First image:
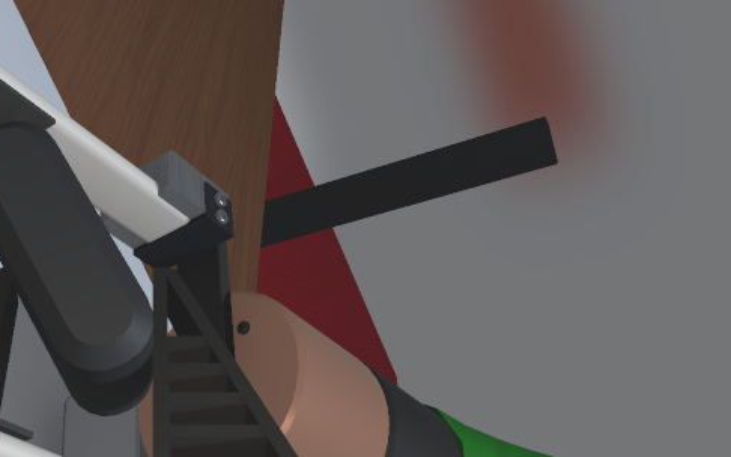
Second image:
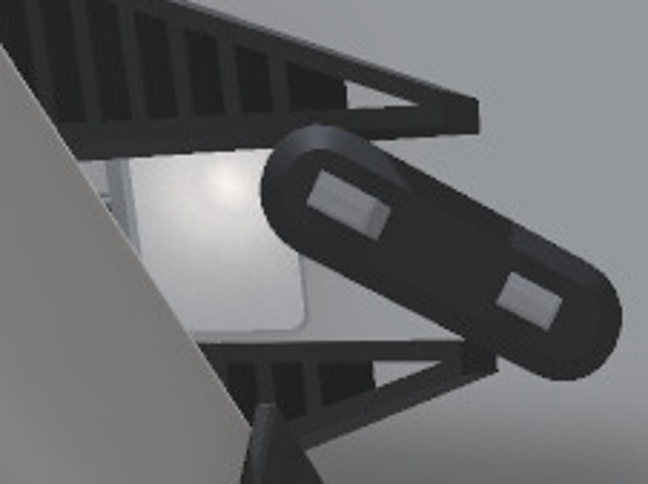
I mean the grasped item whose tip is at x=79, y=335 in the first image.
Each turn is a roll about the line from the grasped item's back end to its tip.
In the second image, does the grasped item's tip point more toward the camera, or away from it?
Toward

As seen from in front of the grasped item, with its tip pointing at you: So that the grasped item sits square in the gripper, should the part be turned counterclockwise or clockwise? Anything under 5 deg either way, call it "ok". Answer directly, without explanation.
Counterclockwise

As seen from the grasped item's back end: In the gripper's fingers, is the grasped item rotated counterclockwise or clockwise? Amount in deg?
Counterclockwise, 29 deg

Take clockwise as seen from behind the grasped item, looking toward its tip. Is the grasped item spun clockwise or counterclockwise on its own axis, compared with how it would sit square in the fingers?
Counterclockwise
